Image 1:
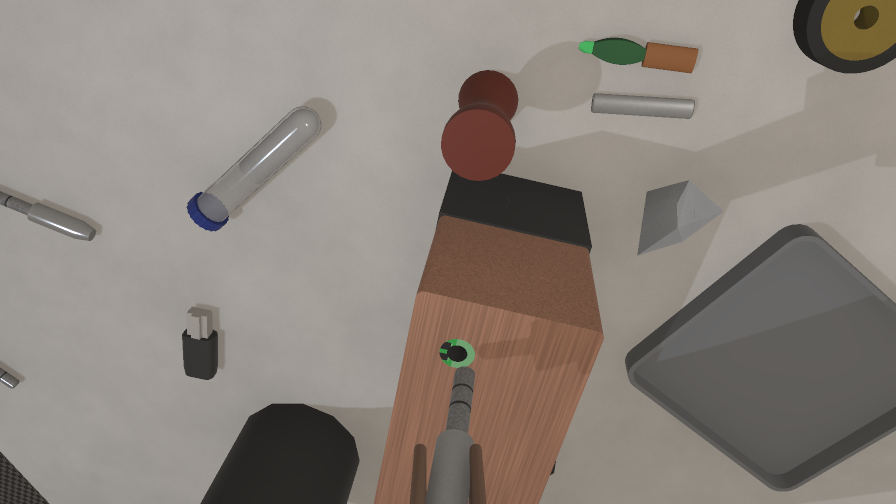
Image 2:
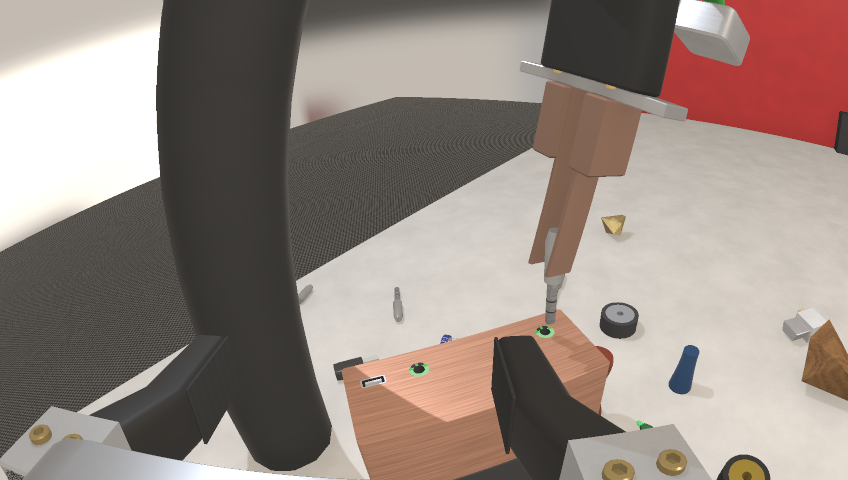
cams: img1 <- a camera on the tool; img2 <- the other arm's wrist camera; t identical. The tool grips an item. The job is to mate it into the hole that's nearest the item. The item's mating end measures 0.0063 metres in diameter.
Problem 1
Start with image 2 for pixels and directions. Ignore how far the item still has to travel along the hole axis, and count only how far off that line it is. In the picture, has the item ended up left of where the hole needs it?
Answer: No

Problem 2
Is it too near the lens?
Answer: Yes

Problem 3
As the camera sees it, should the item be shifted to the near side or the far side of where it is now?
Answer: the far side

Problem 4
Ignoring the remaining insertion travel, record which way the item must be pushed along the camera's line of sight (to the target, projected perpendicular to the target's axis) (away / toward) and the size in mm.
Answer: Away, 2.4 mm
